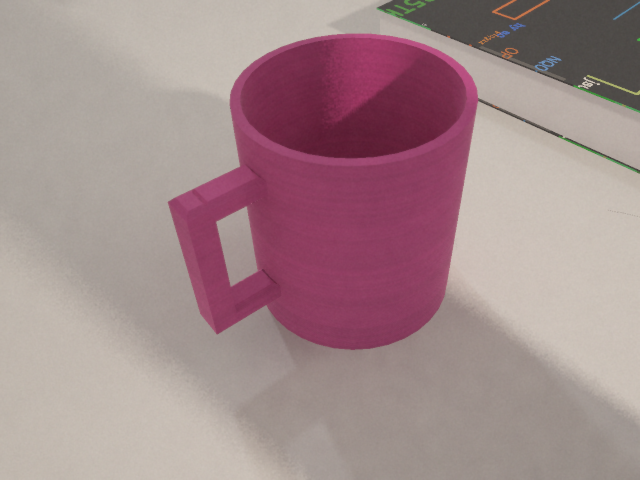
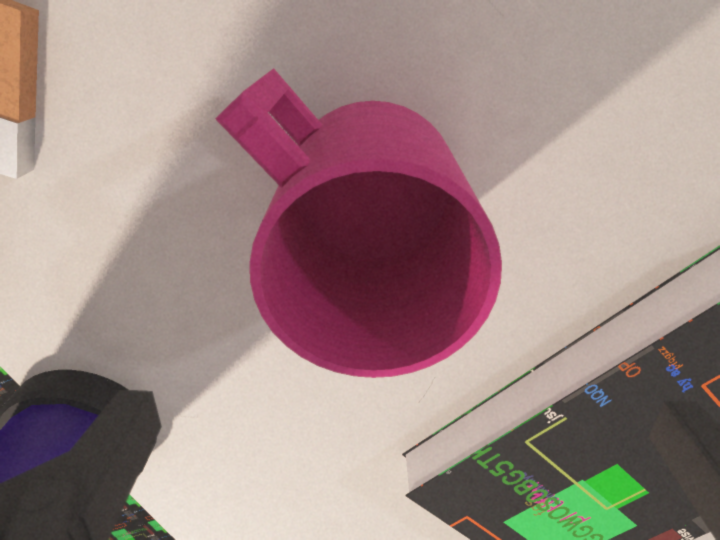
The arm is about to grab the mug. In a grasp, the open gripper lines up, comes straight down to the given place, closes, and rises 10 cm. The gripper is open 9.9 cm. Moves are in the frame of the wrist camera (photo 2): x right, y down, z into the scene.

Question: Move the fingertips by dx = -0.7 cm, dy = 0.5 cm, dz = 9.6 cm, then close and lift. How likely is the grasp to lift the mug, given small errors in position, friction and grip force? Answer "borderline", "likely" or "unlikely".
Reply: unlikely
